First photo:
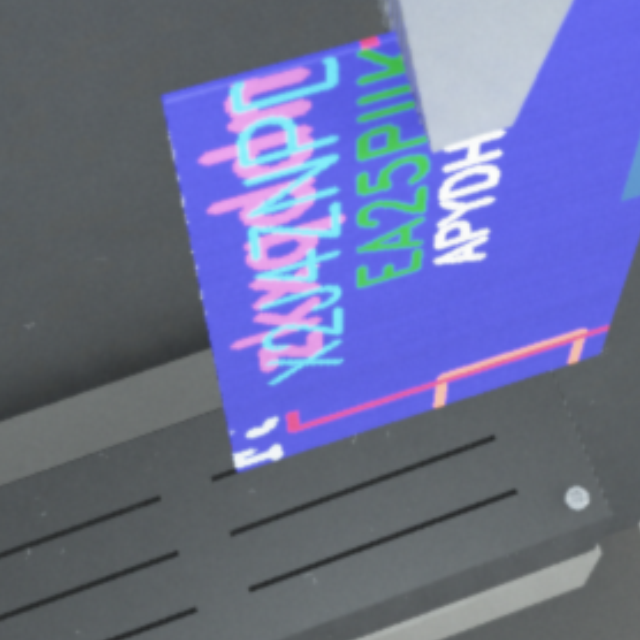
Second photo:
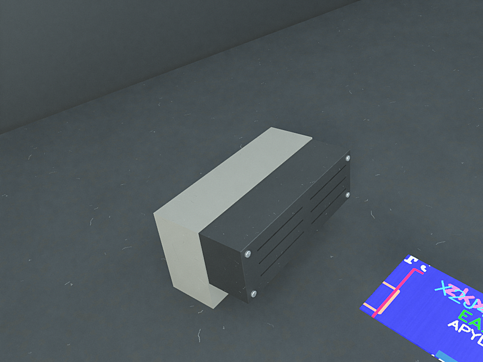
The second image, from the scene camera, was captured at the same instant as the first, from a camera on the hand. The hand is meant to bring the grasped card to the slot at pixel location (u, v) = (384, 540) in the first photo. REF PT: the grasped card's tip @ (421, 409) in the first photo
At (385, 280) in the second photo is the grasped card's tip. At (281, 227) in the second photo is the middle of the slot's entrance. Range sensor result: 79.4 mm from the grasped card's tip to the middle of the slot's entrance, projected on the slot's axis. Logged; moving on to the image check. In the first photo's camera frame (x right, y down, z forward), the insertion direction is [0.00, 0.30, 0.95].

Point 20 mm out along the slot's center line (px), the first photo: (380, 518)
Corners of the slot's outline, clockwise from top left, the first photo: (253, 585), (510, 490), (512, 495), (255, 591)
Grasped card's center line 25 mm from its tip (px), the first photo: (429, 329)
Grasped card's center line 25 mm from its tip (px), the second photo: (425, 303)
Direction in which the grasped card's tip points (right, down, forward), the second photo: [-0.72, -0.40, 0.56]
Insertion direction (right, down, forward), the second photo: [-0.78, -0.27, 0.57]
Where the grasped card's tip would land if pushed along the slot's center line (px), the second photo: (273, 235)
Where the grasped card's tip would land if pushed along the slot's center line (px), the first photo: (425, 523)

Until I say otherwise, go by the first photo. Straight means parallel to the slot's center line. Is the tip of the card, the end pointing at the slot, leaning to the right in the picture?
No

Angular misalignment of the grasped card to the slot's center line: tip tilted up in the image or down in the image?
Down

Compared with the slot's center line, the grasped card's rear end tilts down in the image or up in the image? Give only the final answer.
Up

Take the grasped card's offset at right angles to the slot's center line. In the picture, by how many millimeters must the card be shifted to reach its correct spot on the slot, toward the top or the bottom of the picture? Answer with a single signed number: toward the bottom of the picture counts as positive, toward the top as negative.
+3.2 mm

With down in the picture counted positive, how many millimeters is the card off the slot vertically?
-3.2 mm
